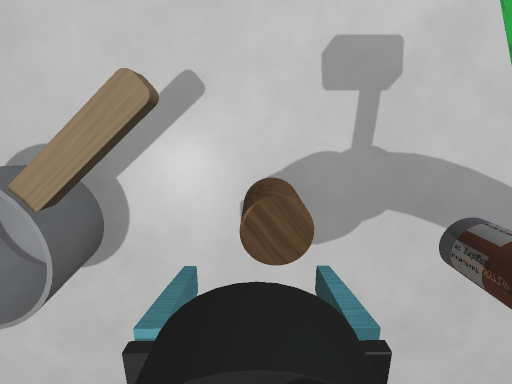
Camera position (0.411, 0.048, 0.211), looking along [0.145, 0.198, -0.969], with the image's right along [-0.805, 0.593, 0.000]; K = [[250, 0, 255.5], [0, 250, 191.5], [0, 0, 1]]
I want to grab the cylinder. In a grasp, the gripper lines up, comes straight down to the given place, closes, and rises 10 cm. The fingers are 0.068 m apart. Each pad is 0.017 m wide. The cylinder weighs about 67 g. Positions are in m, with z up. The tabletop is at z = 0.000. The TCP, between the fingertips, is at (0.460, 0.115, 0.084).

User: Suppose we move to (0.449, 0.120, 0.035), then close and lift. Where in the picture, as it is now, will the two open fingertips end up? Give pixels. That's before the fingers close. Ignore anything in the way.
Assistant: (227, 238) and (317, 237)

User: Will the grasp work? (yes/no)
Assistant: yes

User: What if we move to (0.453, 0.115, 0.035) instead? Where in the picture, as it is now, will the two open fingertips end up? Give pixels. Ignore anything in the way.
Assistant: (219, 235) and (309, 235)
